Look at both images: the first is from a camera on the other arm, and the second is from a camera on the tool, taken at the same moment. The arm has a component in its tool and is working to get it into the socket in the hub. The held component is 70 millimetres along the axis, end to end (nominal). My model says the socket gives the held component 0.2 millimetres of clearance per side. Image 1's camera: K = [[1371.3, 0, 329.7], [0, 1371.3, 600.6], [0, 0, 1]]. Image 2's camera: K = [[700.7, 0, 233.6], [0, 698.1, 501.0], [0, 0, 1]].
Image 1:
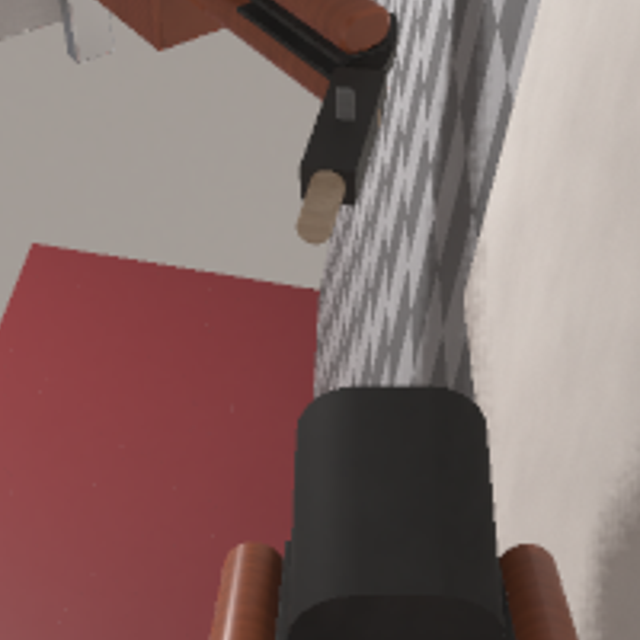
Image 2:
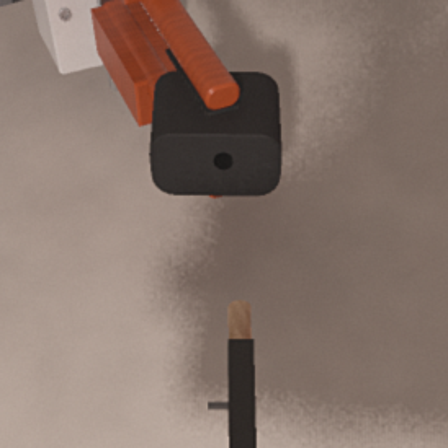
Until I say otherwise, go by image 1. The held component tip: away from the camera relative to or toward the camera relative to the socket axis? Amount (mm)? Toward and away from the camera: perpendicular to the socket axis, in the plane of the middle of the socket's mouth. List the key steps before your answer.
Image 1: tip at (313, 229), socket at (370, 520)
Image 2: tip at (239, 306), socket at (223, 161)
Let g be the gap along the axis, d the offset away from image 1's camera, and s the offset to the right in image 1
s ≈ -8.5 mm
In image 1 it looks 46.1 mm out along the axis: 0.74 g - 0.68 d - 0.02 s = 46.1
In image 2 it looks 4.4 mm across the axis (right is positive): 1.0 d + 0.02 s = 4.4
Solving: g = 66.3 mm, d = 4.6 mm
Final answer: Away, 4.6 mm
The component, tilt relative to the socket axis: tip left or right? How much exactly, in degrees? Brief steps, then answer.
Tip at (313, 229)
50 mm back along its center line: (366, 69)
If it were straight, that would be at (319, 63)
The difference has a component of 46.9 px right
At about 5.5 px/mm, that's 46.9 / 5.5 = 8.5 mm
Its tail end leans asin(8.5 / 50) = 10° that way, so its tip points left
Final answer: Left, 10 deg
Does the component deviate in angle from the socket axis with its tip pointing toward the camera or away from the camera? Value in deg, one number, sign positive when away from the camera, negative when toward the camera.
-1
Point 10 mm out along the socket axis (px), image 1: (369, 463)
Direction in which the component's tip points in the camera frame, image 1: [-0.18, 0.75, -0.63]
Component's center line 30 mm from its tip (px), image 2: (241, 412)
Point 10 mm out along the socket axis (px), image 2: (223, 183)
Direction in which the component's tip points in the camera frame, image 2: [-0.02, -0.96, 0.29]
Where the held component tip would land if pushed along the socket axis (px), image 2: (238, 136)
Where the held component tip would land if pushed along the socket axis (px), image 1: (302, 543)
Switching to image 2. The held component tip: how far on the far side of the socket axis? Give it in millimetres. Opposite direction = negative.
-8.5
